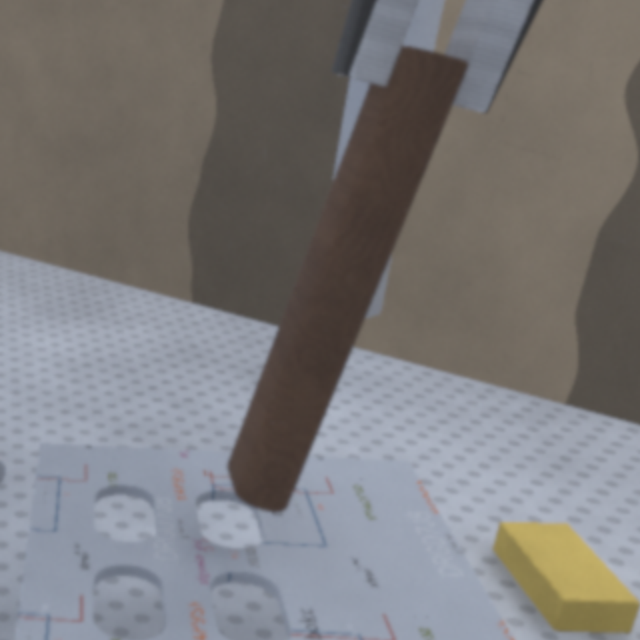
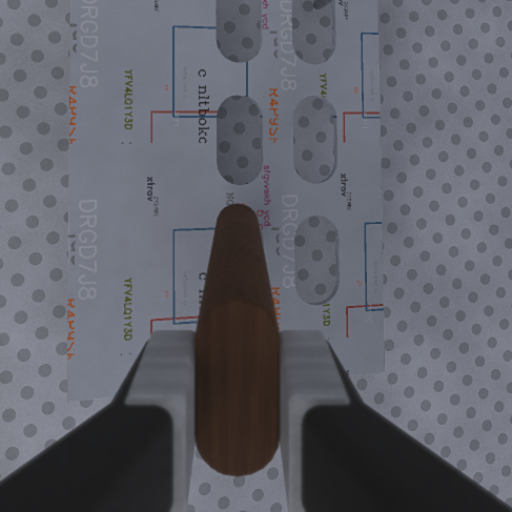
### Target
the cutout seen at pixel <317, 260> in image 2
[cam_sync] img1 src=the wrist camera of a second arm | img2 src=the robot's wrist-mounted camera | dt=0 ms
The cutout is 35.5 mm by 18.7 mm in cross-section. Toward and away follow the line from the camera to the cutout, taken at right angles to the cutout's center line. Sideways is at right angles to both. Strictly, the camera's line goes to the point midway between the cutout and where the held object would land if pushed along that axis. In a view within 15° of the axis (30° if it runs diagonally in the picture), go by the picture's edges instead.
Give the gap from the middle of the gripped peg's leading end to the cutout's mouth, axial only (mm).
15.3 mm

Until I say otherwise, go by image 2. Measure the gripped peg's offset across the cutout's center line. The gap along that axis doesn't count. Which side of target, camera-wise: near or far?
Near.

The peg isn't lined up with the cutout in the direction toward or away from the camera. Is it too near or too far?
Too near

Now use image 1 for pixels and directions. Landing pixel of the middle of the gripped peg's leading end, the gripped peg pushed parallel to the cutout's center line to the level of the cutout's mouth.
(248, 533)

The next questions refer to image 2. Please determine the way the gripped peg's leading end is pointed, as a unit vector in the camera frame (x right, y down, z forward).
[0.00, 0.00, 1.00]

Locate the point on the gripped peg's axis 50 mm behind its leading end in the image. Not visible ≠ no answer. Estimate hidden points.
(237, 284)

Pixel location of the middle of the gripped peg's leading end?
(237, 247)

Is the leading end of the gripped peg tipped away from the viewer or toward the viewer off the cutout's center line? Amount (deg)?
Away, 9.7°

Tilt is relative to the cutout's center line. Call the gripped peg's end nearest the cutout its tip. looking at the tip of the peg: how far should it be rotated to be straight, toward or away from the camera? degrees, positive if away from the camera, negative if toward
-9.7°

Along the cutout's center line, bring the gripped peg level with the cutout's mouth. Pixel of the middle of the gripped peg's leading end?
(228, 241)

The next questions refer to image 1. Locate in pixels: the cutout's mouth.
(125, 512)

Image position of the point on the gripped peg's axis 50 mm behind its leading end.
(319, 324)

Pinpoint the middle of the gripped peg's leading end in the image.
(255, 487)

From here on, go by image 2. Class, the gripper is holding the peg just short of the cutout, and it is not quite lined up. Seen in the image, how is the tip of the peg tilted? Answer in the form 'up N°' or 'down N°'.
up 9.2°

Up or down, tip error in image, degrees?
Up 9.2°

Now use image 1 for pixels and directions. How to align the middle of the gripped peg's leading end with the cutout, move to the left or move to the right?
Left

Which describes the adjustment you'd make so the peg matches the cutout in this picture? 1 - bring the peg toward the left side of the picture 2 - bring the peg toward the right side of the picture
1

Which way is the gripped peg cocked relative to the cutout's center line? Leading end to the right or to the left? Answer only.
Left

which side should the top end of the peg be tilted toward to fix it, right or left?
left
